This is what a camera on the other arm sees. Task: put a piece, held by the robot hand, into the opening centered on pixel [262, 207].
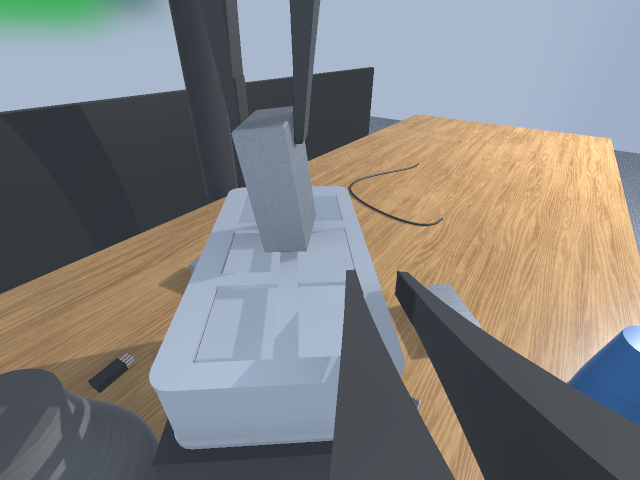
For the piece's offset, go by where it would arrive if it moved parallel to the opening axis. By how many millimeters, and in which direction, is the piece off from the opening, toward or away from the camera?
41 mm toward the camera

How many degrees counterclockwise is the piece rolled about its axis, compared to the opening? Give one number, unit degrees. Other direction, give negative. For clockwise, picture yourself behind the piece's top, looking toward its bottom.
-11

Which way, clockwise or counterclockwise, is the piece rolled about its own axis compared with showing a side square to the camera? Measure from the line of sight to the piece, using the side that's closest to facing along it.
Clockwise

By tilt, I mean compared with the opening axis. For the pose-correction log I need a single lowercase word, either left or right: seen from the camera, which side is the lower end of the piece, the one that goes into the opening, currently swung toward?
right

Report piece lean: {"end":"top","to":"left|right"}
{"end":"top","to":"left"}

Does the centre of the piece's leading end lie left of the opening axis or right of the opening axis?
Right

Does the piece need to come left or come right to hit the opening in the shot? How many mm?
Left, 17 mm

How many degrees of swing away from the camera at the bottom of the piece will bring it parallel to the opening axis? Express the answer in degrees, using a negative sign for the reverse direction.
-1

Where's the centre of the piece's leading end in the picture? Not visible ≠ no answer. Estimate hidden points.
[292, 233]

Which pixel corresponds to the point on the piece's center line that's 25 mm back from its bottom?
[284, 194]

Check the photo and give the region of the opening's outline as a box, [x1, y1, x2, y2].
[236, 194, 284, 222]

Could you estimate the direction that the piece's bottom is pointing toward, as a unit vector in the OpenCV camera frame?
[0.12, 0.81, 0.57]

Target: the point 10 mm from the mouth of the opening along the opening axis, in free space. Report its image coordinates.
[261, 193]

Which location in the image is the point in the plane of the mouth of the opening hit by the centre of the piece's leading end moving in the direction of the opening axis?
[292, 237]

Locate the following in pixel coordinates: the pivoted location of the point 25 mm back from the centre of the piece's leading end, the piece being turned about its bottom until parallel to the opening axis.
[290, 193]

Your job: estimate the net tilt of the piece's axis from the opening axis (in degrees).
8
